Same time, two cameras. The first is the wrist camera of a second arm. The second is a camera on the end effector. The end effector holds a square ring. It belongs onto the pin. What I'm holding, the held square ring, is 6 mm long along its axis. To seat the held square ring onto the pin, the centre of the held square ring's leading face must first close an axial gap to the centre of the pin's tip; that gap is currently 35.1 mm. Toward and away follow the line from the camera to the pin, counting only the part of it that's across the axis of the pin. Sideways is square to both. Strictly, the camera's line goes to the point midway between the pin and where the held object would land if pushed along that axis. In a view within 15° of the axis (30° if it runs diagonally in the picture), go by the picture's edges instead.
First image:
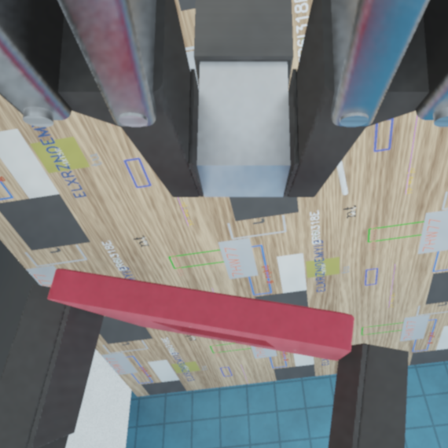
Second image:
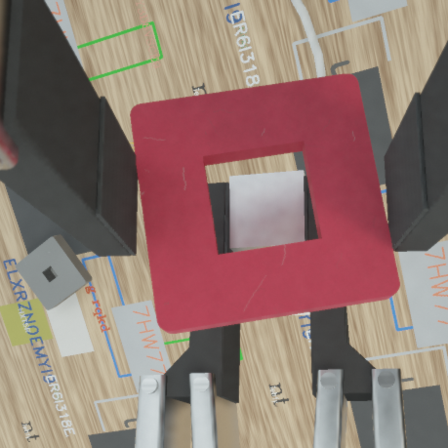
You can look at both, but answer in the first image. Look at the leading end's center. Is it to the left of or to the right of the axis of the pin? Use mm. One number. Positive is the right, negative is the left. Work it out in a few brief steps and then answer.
Leading end at (222, 309), pin at (243, 182)
Gap along the axis ≈ 35.1 mm
Pushed straight on, it lands at (224, 166)
Its miss has a component of 19.1 px to the left
Scale that way ≈ 3.88 px/mm
Offset = 19.1 / 3.88 = 4.9 mm
=> -4.9
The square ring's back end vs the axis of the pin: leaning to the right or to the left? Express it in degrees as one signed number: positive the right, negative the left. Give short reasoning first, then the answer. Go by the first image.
Leading end at (222, 309)
10 mm back along its center line: (214, 354)
If it were straight, that would be at (222, 355)
The difference has a component of 7.9 px to the left
At about 4.52 px/mm, that's 7.9 / 4.52 = 1.7 mm
Its back end leans asin(1.7 / 10) = 10° that way, so its leading end points to the right
=> -10
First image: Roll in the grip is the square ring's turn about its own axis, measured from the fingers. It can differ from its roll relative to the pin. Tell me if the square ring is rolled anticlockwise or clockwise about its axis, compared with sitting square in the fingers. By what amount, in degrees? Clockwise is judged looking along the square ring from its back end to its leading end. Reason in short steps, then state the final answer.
Across its leading end, its midline runs from (111, 291) to (345, 329)
Square in the fingers, that would run from (105, 288) to (343, 331)
So it's rolled about 8° anticlockwise
=> Anticlockwise, 8°
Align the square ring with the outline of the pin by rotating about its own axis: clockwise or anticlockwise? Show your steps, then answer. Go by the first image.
Across its leading end, its midline runs from (111, 291) to (345, 329)
Matched to the pin, that would run from (105, 288) to (343, 331)
So it's rolled about 8° anticlockwise
=> Clockwise
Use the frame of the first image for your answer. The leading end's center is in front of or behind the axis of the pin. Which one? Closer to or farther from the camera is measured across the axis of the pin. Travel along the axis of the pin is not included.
In front
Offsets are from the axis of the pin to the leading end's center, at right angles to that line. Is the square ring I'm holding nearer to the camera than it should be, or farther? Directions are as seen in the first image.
It's nearer than it should be.
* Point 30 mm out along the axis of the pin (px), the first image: (243, 294)
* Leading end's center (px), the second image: (261, 205)
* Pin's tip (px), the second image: (266, 209)
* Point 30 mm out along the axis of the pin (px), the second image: (246, 171)
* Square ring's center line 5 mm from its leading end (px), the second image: (261, 197)
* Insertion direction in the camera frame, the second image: [0.17, 0.18, 0.97]
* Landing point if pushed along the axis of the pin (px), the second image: (283, 243)
